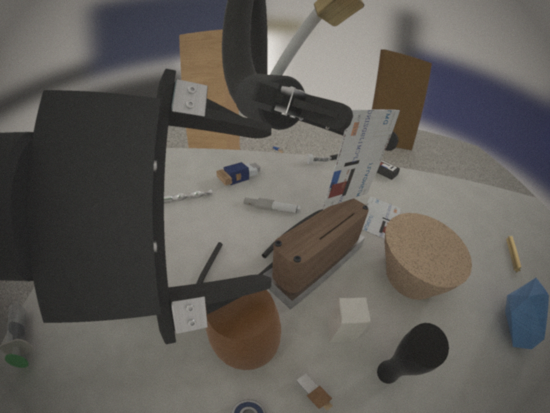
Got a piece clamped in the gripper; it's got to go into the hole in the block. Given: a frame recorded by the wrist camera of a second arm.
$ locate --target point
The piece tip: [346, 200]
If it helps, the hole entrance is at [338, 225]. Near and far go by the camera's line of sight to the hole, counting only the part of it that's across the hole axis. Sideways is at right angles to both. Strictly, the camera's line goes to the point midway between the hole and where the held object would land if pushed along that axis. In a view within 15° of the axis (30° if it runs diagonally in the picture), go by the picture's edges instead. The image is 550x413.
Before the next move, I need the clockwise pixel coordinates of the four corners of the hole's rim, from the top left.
[319, 238], [353, 212], [355, 213], [320, 239]

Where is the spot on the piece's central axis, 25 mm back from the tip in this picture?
[354, 178]

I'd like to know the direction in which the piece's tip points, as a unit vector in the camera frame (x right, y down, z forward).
[-0.08, 0.71, 0.70]

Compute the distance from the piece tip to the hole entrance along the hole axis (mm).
19.7

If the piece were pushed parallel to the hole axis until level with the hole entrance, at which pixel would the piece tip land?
[342, 217]

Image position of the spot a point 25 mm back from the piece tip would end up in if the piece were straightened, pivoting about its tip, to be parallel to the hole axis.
[352, 175]

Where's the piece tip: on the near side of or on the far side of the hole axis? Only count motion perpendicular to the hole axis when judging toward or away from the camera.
far side

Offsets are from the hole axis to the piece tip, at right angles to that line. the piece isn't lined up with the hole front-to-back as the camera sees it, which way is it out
back, away from the camera

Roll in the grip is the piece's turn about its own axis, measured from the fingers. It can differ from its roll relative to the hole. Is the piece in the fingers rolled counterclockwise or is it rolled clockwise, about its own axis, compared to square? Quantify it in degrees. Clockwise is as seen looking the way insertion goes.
1° counterclockwise

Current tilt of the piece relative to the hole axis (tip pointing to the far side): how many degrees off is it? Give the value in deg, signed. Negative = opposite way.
+6

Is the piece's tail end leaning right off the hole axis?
yes

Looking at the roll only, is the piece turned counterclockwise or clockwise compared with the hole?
clockwise

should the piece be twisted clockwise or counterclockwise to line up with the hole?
counterclockwise
